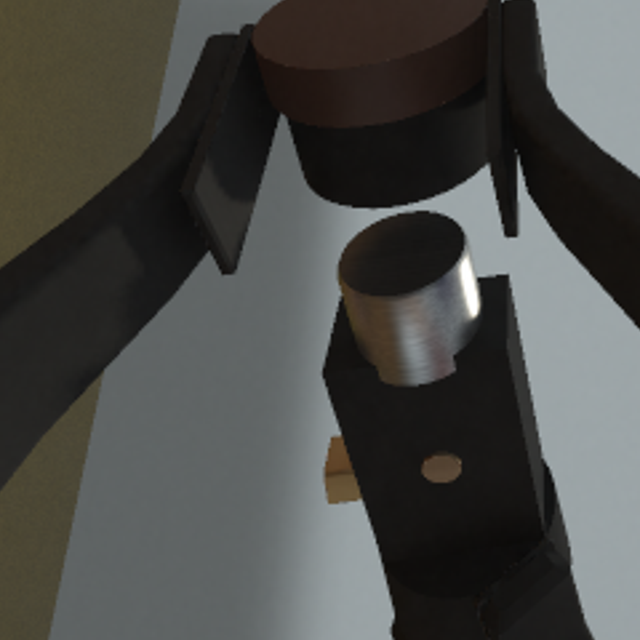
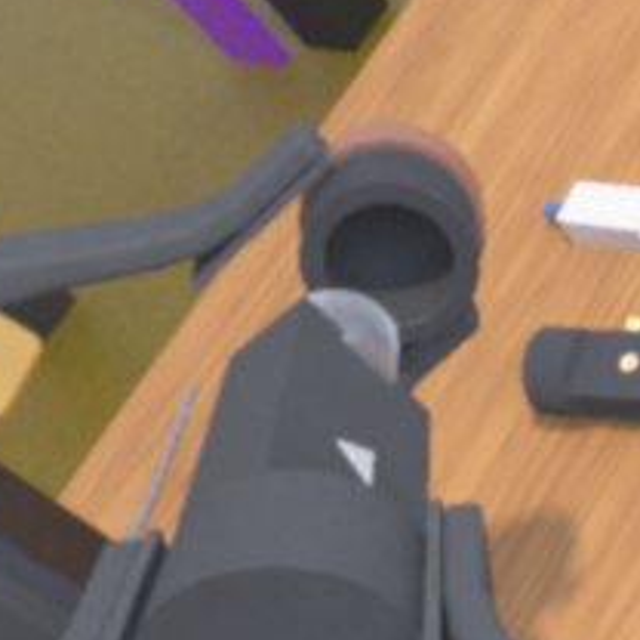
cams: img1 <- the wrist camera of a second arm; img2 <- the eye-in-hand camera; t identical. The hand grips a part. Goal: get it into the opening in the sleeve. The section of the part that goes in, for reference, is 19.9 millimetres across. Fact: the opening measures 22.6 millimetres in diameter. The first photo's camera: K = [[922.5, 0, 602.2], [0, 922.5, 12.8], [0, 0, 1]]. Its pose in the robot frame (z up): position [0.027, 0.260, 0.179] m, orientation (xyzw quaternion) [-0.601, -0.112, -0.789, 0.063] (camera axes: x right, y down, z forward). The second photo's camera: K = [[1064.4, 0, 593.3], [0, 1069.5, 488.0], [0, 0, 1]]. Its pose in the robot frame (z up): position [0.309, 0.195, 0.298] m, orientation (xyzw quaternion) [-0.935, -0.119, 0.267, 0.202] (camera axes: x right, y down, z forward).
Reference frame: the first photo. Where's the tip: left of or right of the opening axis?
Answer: left
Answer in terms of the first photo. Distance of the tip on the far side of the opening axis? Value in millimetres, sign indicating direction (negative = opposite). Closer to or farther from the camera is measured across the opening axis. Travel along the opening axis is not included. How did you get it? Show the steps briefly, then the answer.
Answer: The first photo: tip at [402, 251], opening at [404, 147]
The second photo: tip at [340, 341], opening at [390, 267]
Let g be the gap along the axis, d the offset away from the first photo's camera, and s the offset to the right in the first photo
s ≈ -3.9 mm
In the first photo it looks 14.9 mm out along the axis: 0.85 g - 0.53 d - 0.01 s = 14.9
In the second photo it looks -7.2 mm across the axis (right is positive): 0.83 d - 0.56 s = -7.2
Solving: g = 10.4 mm, d = -11.3 mm
=> -11.3
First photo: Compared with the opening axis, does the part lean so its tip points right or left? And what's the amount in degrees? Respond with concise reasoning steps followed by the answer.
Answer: Tip at [402, 251]
50 mm back along its center line: [458, 475]
If it were straight, that would be at [458, 475]
The difference has a component of 0.0 px left
At about 6.0 px/mm, that's 0.0 / 6.0 = 0.0 mm
Its rear end leans asin(0.0 / 50) = 0° that way
=> 0°
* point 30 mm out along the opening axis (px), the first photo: [438, 292]
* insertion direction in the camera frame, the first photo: [-0.10, -0.89, -0.44]
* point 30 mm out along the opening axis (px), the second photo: [382, 355]
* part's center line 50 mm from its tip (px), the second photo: [310, 529]
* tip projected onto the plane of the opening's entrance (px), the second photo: [344, 311]
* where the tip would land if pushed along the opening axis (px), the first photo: [388, 194]
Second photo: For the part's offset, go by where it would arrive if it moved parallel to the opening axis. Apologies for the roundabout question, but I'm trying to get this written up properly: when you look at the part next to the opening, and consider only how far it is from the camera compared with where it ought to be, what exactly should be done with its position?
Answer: Move it closer to the camera
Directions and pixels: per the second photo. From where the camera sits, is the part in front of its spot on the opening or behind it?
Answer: behind
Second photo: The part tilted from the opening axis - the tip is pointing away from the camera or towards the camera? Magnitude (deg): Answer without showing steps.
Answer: 0°
